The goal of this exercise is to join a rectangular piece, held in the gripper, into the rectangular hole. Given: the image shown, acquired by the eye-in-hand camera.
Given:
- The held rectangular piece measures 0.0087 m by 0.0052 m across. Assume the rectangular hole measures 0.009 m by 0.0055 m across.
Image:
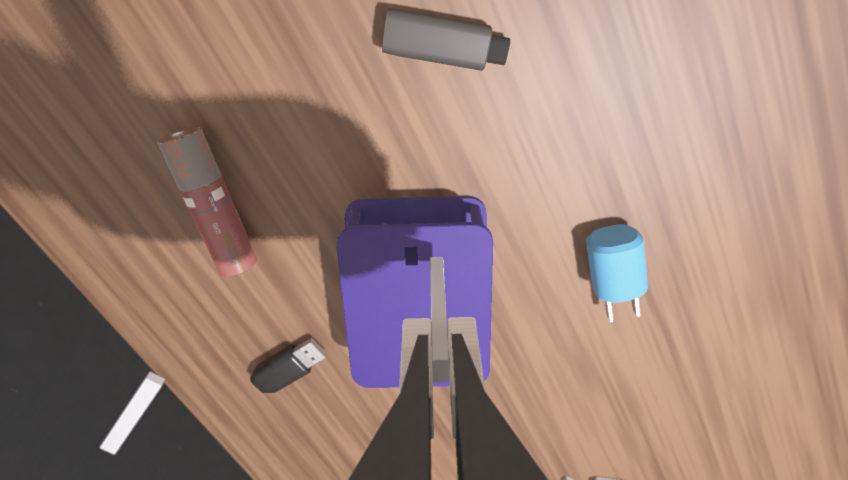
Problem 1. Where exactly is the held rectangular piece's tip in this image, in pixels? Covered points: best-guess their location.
(436, 266)
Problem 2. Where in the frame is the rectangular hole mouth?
(411, 256)
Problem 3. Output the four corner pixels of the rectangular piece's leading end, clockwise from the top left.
(429, 257), (443, 256), (443, 275), (430, 275)
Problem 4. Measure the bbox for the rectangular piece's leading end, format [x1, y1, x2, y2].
[429, 256, 443, 275]
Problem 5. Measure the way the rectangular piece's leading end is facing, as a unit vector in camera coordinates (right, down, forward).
[0.00, -0.46, 0.89]
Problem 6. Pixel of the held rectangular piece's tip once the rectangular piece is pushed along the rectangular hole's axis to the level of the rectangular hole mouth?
(436, 254)
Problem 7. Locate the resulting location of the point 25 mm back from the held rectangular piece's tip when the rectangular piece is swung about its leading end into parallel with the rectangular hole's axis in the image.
(438, 301)
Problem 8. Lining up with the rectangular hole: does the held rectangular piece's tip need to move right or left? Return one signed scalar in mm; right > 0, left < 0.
-10
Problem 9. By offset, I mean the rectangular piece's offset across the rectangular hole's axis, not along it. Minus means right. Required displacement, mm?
10 mm
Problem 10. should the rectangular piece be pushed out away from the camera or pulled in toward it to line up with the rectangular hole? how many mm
pushed out away from the camera, 1 mm
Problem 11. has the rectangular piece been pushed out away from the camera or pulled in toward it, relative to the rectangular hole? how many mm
pulled in toward the camera, 1 mm
